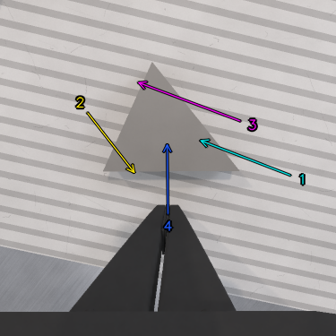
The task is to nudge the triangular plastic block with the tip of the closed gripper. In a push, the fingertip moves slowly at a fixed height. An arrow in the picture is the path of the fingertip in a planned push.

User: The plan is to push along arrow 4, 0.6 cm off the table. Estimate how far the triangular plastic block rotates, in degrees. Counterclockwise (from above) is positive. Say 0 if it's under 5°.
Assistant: 0
